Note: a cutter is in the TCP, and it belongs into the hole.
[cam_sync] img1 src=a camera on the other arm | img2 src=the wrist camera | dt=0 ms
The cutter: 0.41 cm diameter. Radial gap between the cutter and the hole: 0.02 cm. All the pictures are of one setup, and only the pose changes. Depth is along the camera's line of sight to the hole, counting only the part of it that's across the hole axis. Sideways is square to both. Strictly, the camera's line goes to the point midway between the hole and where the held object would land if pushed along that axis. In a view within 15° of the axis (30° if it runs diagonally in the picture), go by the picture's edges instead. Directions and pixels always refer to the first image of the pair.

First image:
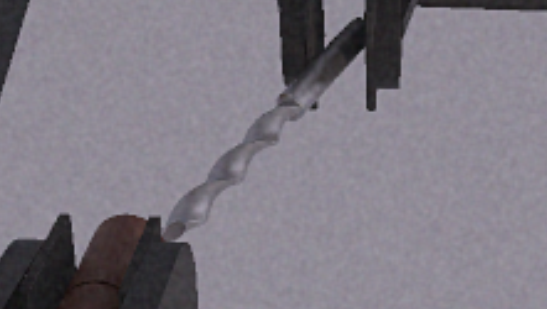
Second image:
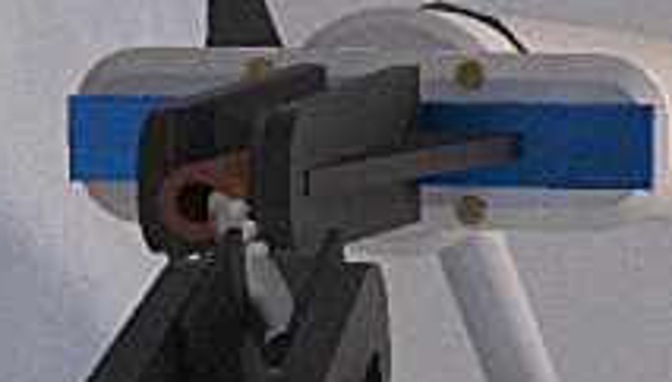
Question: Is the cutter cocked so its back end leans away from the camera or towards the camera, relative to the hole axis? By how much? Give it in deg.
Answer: Towards, 13°
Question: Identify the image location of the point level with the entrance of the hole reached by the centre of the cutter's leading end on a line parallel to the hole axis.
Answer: (167, 248)
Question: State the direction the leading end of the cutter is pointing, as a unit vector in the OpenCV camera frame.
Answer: [-0.32, 0.53, -0.78]

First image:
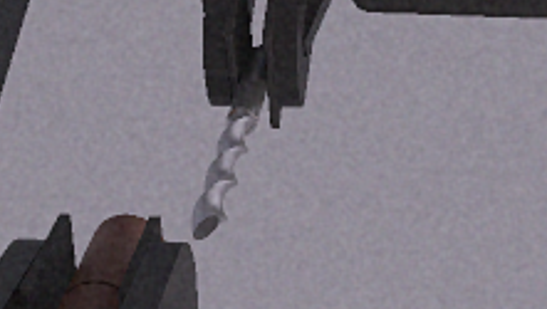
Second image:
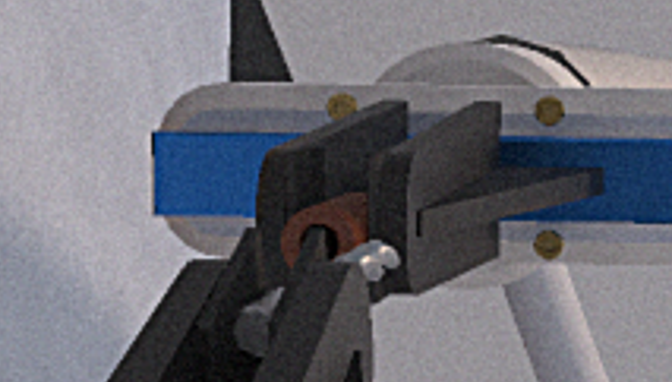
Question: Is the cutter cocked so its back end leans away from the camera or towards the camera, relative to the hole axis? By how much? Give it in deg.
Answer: 0°
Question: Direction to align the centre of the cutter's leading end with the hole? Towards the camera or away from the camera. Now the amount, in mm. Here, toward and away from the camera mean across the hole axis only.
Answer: Away, 3.4 mm
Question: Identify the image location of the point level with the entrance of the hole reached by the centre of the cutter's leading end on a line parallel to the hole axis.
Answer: (200, 244)
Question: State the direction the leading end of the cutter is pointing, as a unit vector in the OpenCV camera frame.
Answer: [0.00, 0.47, -0.88]

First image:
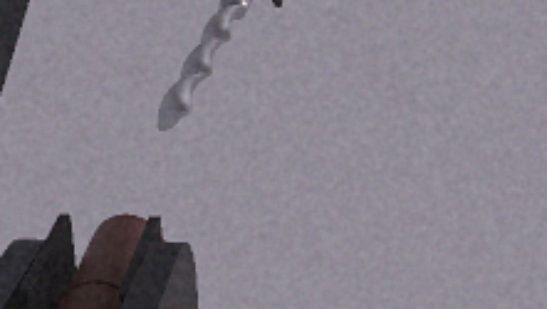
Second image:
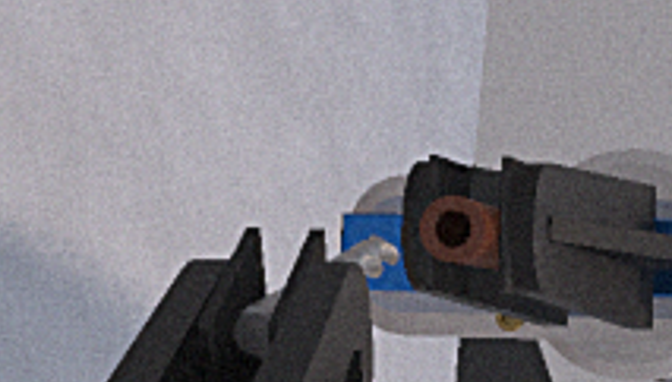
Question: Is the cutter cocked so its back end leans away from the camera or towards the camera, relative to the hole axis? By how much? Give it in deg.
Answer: Towards, 11°
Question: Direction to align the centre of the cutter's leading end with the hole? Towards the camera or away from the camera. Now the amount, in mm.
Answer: Away, 3.6 mm
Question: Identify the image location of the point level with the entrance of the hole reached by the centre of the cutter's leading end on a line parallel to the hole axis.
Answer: (125, 214)
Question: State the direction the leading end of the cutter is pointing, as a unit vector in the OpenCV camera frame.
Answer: [-0.14, 0.60, -0.79]
